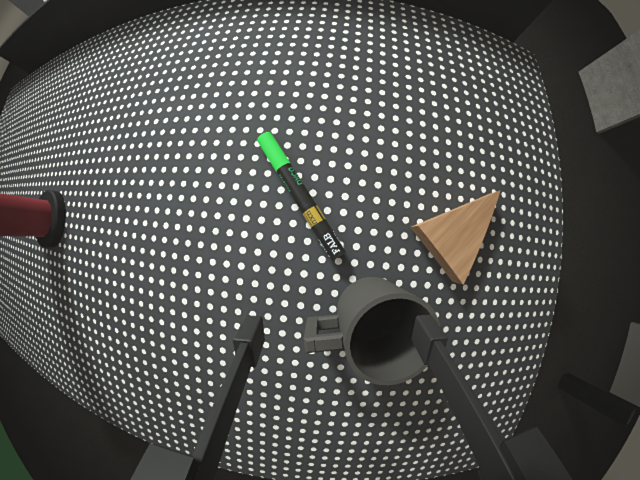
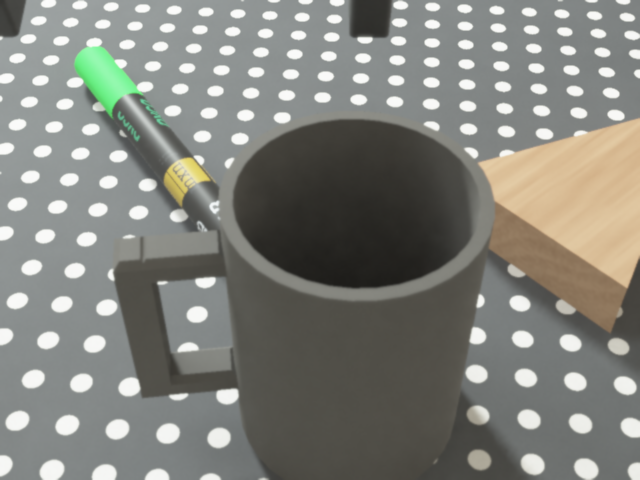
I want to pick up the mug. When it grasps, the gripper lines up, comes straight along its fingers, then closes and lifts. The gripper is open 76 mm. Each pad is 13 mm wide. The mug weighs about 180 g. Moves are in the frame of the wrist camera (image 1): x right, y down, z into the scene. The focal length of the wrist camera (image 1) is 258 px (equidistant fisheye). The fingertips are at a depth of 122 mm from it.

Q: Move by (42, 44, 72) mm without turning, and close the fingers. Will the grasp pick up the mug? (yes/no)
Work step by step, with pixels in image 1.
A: Open fingertips: (337, 350) and (426, 345)
Their height above the table: 53 mm
Way in: clear.
The fingers overlap it by 38 mm from their tips.
Width at the pads: 61 mm
Once gripped, the pads press on it about 20° from head-on.
Weight: about 180 g
Center of mass: (371, 322)
The pads can hold that.
Answer: yes
